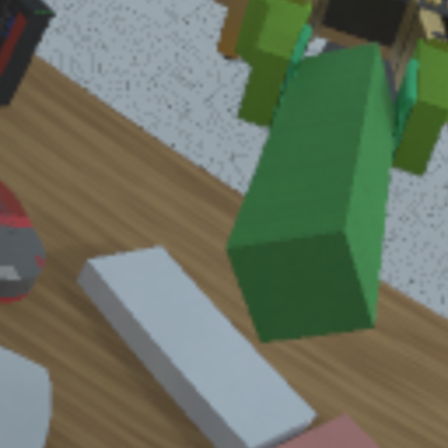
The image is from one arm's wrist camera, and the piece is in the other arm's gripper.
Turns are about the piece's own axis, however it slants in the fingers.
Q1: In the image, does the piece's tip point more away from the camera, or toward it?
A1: toward
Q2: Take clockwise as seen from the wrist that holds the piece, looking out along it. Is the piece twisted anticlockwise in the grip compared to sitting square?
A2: no
